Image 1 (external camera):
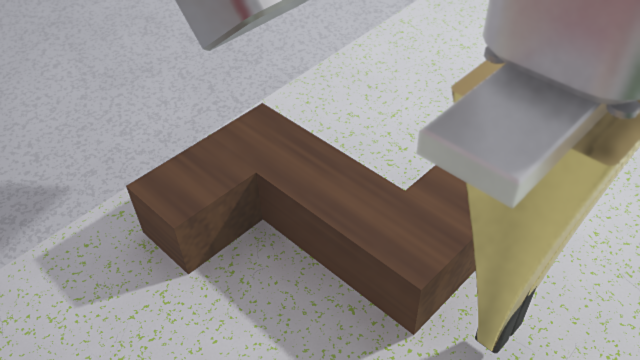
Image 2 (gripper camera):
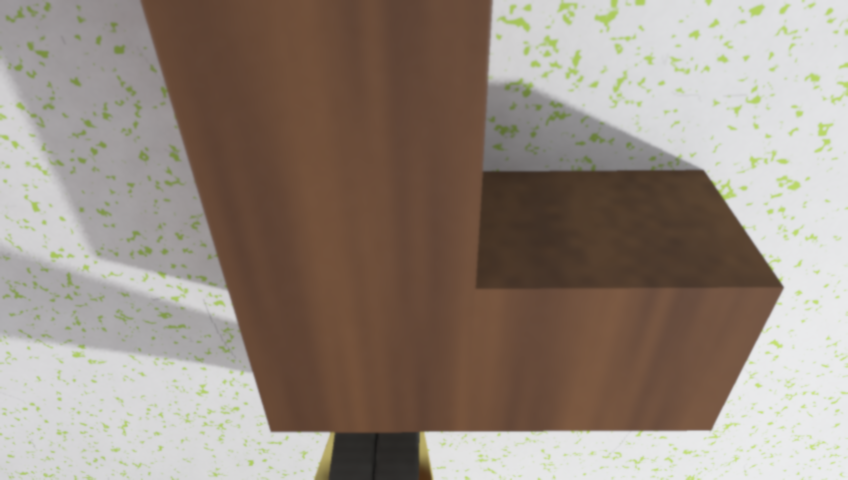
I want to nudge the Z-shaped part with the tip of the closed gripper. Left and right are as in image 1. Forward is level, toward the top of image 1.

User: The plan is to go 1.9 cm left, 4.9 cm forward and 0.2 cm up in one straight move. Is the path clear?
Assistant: No.
